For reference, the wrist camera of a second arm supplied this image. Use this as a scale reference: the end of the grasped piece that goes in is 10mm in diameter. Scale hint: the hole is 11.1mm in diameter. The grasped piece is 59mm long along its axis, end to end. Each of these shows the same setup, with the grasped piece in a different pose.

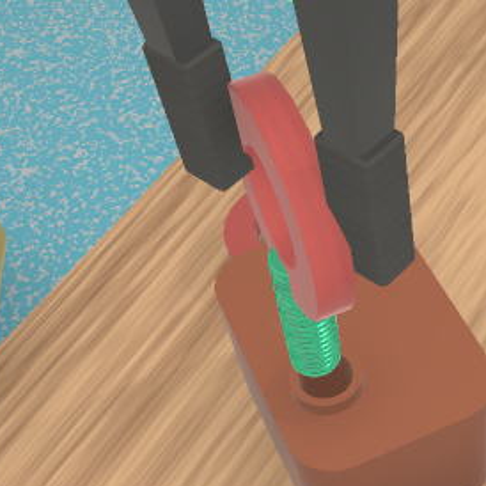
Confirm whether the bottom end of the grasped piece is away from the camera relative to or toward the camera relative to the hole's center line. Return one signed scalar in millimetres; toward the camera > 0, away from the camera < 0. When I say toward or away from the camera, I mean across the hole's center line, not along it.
1.5

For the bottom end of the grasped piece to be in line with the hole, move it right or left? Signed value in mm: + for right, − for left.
1.0

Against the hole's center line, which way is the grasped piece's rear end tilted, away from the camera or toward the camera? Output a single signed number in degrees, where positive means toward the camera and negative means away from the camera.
2

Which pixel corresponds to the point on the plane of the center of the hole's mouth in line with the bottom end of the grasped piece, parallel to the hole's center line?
(321, 382)

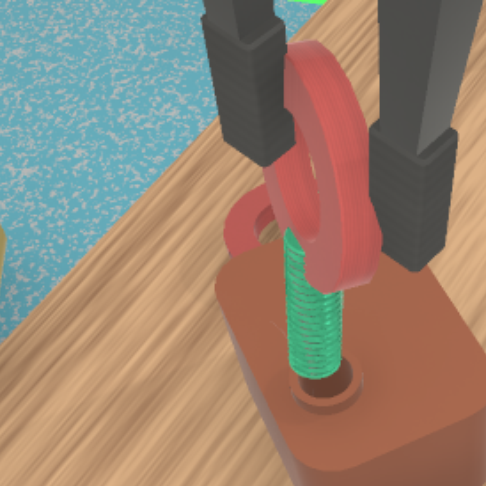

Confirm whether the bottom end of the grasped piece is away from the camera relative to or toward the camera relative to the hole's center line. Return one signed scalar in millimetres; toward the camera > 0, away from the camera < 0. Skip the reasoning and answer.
4.4

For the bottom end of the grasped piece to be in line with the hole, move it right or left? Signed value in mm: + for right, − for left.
1.3

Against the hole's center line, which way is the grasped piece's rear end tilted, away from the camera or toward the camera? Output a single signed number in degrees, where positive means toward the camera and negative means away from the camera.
-6

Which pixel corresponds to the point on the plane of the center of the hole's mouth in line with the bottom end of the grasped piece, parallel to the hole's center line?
(322, 394)

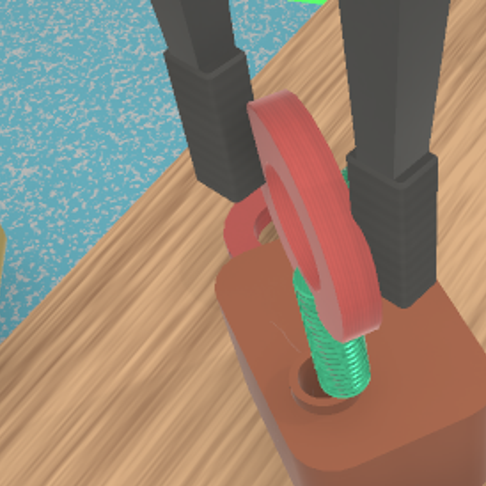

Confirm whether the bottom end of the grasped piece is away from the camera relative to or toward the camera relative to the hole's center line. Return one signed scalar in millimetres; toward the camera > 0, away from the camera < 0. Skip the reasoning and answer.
7.9

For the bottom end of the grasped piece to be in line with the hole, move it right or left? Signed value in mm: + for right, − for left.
-3.6

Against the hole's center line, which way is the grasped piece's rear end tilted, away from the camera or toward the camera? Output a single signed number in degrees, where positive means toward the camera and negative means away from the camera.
0

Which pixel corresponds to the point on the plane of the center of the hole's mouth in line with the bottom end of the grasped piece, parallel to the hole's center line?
(349, 404)

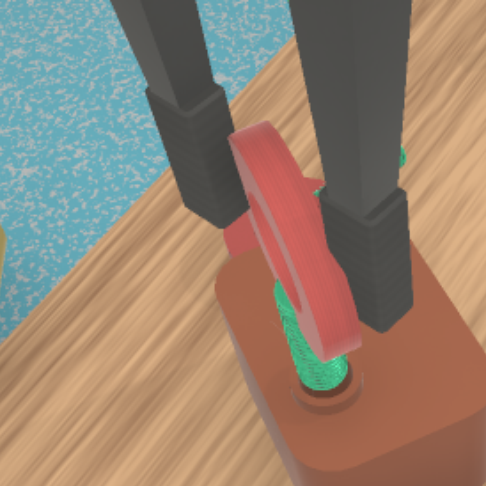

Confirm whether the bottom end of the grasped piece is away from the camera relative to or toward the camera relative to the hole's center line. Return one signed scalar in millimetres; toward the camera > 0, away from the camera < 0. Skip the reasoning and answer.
1.8

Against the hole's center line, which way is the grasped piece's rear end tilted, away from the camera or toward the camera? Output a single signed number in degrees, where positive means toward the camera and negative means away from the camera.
8

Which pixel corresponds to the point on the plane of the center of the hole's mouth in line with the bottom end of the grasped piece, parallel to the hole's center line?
(325, 382)

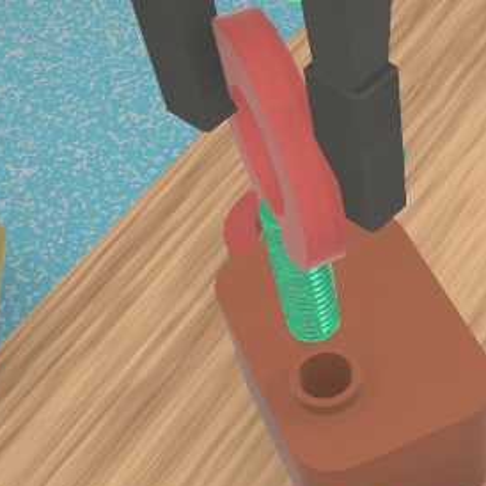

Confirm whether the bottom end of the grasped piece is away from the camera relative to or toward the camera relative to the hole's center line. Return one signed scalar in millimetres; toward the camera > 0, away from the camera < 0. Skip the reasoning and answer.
0.0

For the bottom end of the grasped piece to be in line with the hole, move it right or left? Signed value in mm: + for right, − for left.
0.0

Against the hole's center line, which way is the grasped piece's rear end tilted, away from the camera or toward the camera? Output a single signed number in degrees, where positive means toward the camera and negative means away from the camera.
0

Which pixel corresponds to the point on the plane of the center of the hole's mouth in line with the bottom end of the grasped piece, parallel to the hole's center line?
(325, 375)

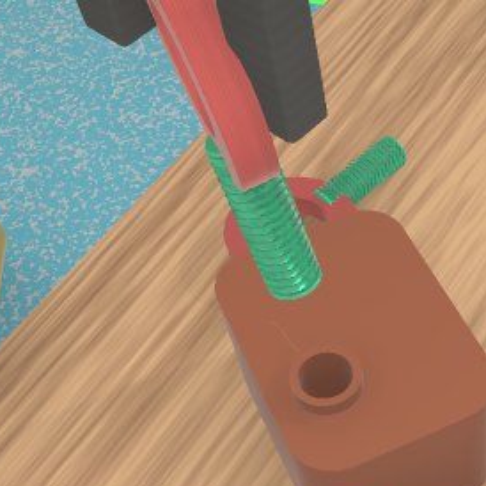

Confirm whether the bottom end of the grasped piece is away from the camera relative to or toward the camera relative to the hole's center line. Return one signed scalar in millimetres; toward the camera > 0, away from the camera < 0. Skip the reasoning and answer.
-1.7

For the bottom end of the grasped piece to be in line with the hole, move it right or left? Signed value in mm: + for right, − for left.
1.7

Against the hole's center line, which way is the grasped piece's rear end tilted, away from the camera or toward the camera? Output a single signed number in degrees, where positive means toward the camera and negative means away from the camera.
-11

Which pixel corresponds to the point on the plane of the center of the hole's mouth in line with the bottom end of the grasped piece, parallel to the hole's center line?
(315, 370)
